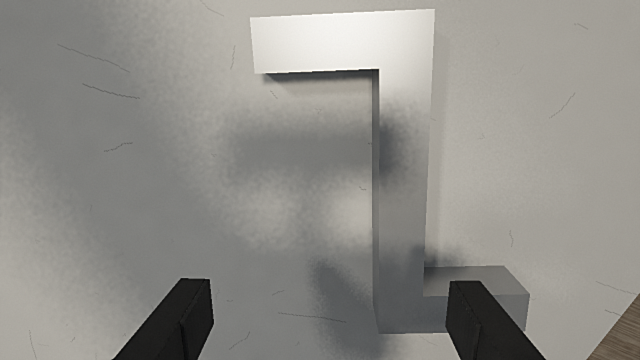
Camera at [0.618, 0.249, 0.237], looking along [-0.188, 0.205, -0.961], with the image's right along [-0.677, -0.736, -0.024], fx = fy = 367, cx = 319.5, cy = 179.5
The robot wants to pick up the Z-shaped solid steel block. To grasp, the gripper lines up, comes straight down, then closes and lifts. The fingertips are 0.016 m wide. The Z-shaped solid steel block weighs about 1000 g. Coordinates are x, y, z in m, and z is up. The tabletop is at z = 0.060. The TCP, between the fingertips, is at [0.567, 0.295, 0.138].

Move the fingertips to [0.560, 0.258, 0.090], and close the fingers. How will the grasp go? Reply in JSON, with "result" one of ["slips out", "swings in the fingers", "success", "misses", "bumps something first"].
{"result": "misses"}

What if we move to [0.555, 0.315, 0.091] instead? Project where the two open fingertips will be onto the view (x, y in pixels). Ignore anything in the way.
[233, 282] and [395, 283]

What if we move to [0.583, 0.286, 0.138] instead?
[195, 249] and [441, 251]

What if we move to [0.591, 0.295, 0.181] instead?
[48, 353] and [438, 358]

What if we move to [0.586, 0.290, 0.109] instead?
[209, 215] and [404, 215]
